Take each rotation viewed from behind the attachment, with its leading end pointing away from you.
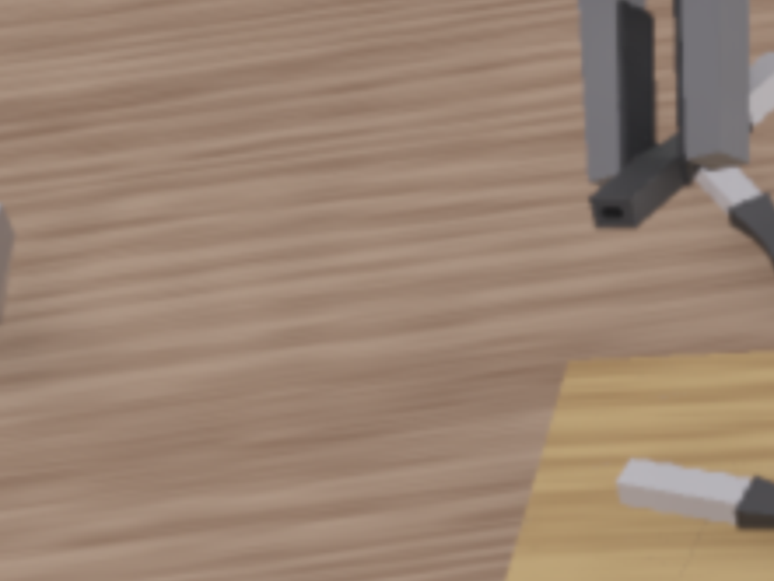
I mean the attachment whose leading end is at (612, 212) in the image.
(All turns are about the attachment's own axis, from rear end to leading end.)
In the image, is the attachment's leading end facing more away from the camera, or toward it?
toward
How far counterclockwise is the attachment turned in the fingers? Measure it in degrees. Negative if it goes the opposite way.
+11
